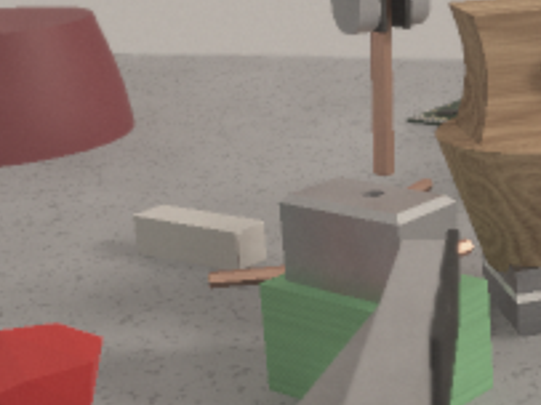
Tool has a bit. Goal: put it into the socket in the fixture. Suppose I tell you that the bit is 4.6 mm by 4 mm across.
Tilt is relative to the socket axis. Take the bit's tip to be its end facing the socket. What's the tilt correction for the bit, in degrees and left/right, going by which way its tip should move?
3° right
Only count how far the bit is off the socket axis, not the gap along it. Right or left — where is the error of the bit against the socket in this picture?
Right
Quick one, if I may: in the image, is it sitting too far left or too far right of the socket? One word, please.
right
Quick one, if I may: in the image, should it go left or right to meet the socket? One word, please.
left
